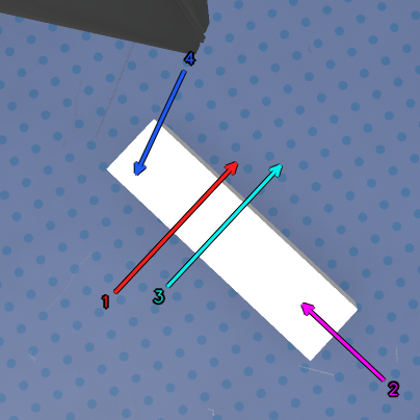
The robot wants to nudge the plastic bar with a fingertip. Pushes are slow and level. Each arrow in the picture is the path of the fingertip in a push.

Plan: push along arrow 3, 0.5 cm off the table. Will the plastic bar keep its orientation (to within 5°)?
No.
